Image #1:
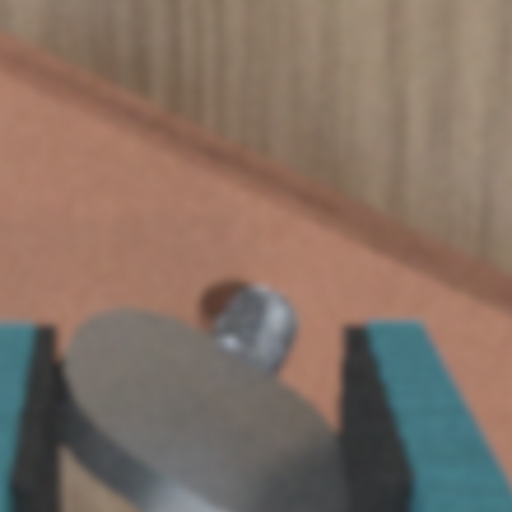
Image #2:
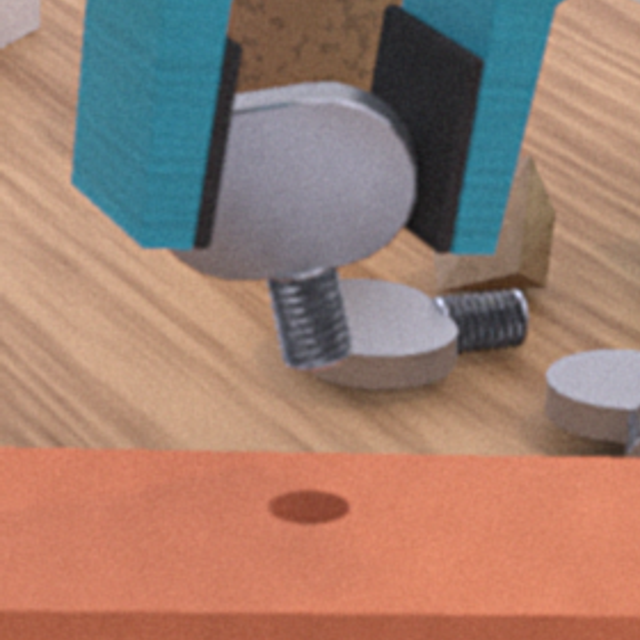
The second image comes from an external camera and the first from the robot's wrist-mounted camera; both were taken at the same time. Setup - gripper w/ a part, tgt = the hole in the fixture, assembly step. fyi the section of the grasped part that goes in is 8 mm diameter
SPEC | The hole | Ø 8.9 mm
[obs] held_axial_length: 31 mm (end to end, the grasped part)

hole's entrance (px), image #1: (233,313)
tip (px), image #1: (264,319)
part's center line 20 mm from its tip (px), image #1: (203,426)
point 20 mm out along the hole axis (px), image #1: (220,411)
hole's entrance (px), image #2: (308,507)
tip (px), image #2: (318,355)
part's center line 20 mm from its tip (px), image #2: (284,191)
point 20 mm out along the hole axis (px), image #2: (314,334)
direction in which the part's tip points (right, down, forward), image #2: [0.11, 0.91, 0.40]
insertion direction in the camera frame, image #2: [-0.09, 0.95, 0.29]
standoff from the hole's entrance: 14.2 mm
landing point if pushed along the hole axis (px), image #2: (314,474)
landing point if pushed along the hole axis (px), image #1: (269,256)

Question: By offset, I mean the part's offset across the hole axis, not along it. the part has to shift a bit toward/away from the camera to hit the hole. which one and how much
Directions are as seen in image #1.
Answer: away, 8.0 mm

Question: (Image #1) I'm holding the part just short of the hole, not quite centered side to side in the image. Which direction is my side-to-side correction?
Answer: Leftward.

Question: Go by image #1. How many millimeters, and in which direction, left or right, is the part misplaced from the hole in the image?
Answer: 3.4 mm, right

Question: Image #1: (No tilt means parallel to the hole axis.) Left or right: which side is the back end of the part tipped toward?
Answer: Left

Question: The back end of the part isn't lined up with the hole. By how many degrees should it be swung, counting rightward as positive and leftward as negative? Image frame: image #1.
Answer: +13°
